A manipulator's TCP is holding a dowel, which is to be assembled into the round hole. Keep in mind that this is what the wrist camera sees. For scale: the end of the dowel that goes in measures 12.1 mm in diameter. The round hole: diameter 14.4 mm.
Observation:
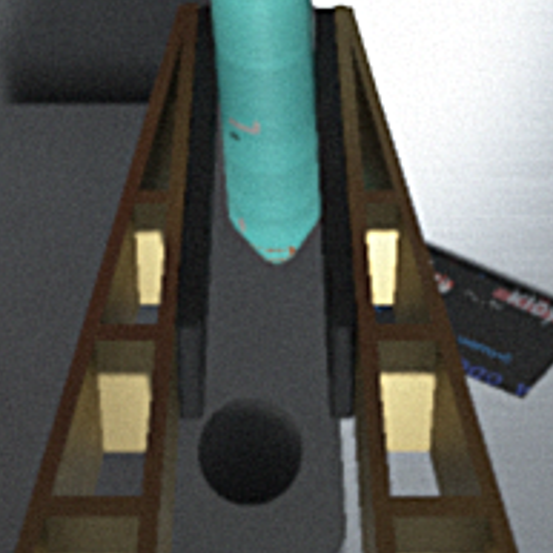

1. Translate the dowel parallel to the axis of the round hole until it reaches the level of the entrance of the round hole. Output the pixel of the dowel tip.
(276, 413)

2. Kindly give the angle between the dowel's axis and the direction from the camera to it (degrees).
40°

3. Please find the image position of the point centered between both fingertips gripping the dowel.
(266, 46)

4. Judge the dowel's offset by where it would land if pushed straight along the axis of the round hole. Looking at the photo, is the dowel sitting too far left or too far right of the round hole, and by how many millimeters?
Too far right, 3.7 mm

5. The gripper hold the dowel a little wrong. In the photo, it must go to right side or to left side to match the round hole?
Left side

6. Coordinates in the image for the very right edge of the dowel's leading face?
(296, 244)

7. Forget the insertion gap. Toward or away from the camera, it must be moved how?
Toward the camera

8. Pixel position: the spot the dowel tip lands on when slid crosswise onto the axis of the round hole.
(249, 278)

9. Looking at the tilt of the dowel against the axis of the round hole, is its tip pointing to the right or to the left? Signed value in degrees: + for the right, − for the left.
3

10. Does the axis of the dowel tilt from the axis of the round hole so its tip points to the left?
no

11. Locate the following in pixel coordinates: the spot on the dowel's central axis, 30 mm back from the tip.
(265, 65)

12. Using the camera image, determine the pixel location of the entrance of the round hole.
(250, 449)

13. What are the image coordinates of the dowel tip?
(277, 244)
